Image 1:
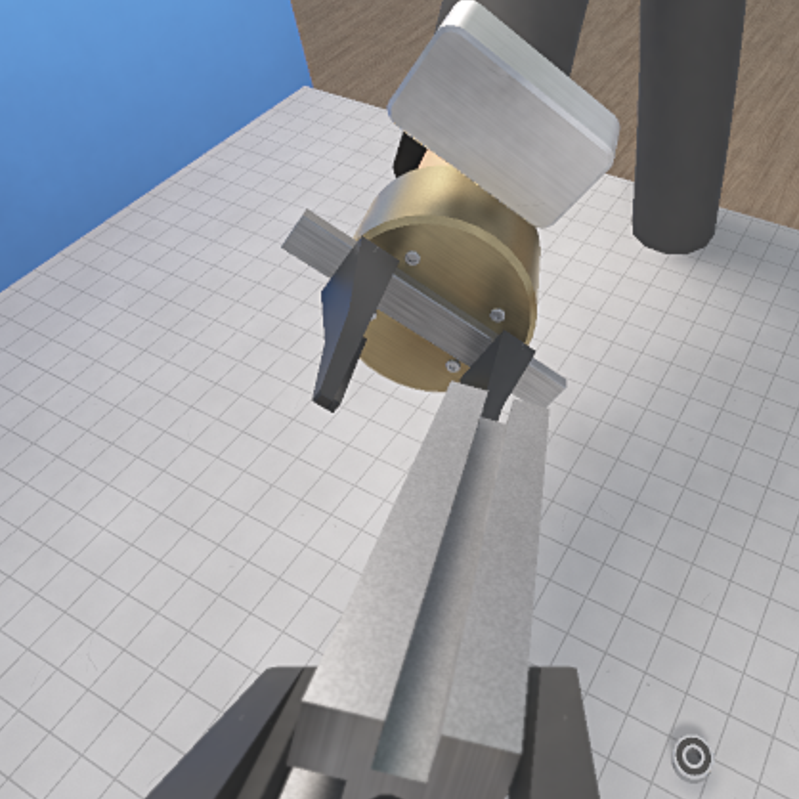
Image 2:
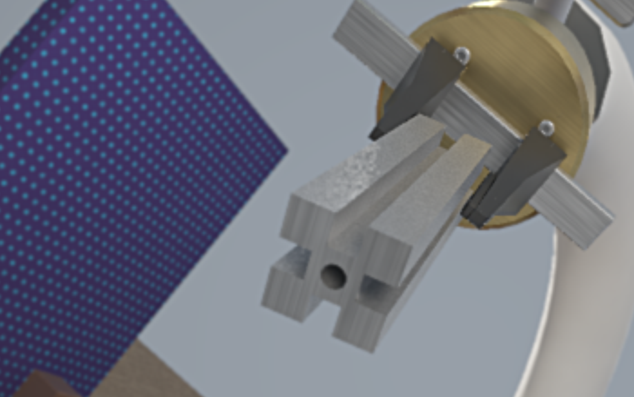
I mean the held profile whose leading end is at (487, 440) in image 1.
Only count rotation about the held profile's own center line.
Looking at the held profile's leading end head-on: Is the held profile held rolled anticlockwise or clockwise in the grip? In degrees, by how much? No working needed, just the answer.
anticlockwise, 17°
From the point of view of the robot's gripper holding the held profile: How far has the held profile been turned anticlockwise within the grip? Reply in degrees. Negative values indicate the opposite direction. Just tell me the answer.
-17
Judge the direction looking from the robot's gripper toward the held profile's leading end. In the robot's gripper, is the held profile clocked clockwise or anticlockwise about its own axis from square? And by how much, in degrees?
clockwise, 17°
